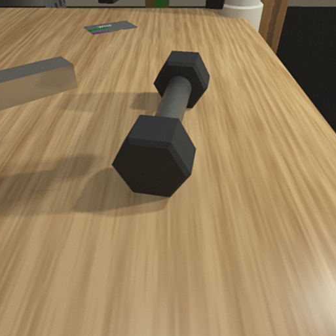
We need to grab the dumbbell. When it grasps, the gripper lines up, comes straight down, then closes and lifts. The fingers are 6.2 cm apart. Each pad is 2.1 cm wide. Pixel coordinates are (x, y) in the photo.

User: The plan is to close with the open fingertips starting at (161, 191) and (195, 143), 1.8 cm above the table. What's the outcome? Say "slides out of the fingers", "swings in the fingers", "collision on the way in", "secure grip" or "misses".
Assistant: swings in the fingers
